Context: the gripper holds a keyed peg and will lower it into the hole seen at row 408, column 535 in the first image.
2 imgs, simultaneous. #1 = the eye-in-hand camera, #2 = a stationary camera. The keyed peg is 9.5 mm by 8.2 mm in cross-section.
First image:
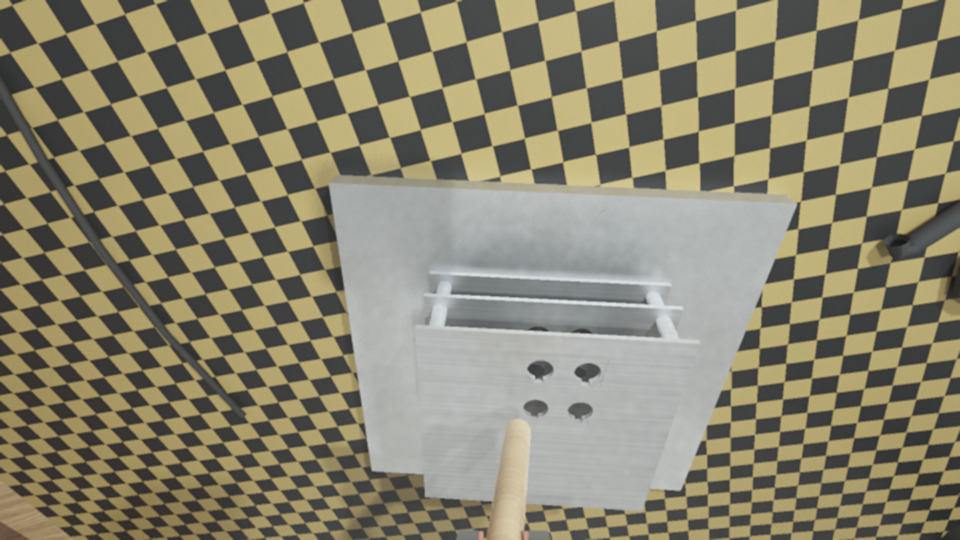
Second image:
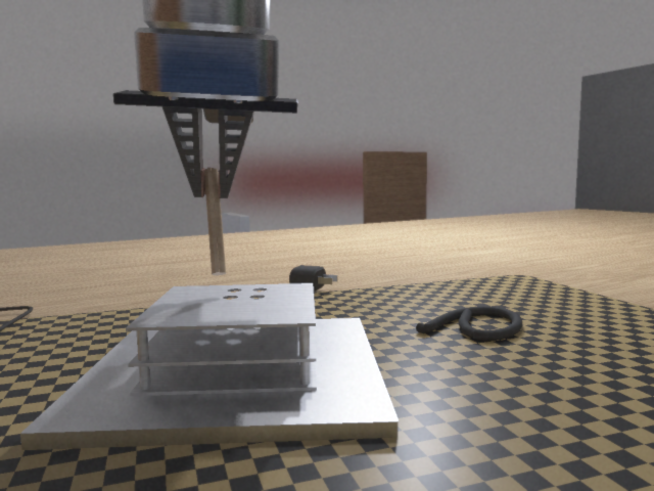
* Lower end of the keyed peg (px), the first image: [517, 430]
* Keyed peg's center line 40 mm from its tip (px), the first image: [507, 515]
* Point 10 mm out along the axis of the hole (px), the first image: [536, 432]
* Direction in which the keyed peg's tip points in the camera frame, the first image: [0.14, -0.18, 0.97]
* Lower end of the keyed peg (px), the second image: [218, 274]
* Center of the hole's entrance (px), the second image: [230, 297]
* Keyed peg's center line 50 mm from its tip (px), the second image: [212, 191]
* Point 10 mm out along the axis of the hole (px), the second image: [229, 280]
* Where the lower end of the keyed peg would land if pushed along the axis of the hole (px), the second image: [219, 296]
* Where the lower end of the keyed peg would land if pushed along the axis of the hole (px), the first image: [517, 400]
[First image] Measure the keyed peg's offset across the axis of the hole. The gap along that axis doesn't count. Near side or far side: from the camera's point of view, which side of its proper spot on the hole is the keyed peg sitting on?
Near side
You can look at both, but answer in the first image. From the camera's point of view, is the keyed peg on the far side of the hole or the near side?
The near side
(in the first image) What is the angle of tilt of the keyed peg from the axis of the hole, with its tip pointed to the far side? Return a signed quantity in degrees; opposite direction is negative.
22
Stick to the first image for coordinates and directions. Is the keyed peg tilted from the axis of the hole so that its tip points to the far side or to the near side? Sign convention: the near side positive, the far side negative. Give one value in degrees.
-22
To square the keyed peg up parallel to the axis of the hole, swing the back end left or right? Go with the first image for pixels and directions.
Right
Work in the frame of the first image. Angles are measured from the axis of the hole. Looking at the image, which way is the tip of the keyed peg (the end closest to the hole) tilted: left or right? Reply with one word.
right
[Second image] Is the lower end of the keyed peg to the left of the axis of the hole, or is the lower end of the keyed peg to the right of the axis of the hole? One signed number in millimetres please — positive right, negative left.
-5.9
